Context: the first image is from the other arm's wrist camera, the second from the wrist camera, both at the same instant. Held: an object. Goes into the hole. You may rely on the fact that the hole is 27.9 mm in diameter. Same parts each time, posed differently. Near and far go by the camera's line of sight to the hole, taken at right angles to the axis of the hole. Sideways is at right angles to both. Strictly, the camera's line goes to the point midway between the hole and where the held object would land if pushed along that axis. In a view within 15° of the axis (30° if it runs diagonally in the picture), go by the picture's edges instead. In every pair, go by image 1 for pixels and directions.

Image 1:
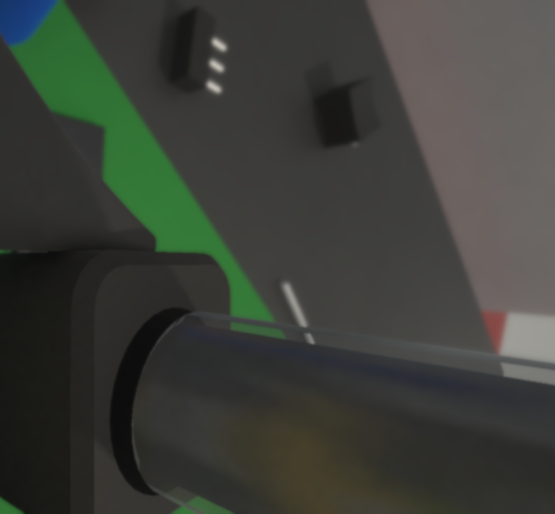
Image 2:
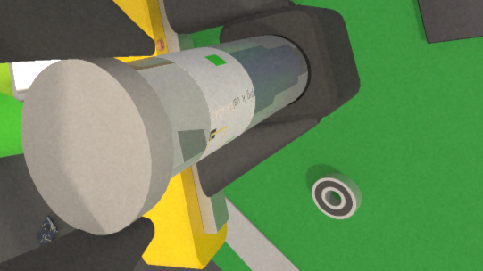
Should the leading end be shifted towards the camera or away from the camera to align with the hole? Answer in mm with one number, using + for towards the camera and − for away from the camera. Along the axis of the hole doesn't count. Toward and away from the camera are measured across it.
0.2
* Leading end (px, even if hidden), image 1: (186, 400)
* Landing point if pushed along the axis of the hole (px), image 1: (173, 396)
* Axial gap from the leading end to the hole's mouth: 2.4 mm

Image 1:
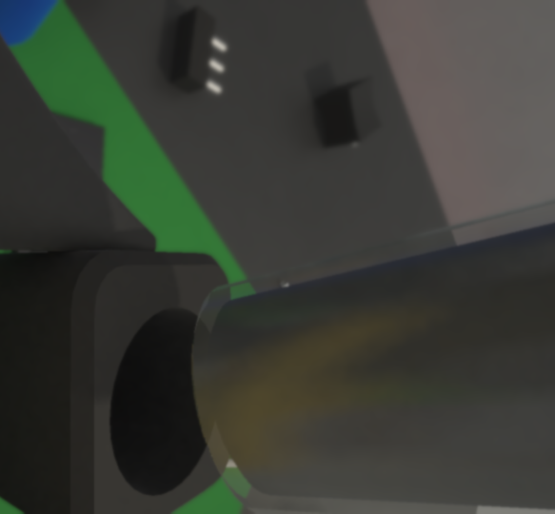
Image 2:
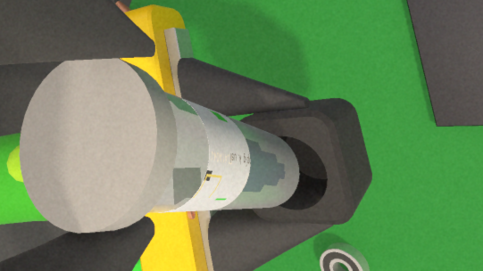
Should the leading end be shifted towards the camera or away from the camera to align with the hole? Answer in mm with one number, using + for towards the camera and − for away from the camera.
-5.7
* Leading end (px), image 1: (245, 391)
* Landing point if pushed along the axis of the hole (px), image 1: (154, 371)
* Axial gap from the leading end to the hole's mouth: 14.2 mm
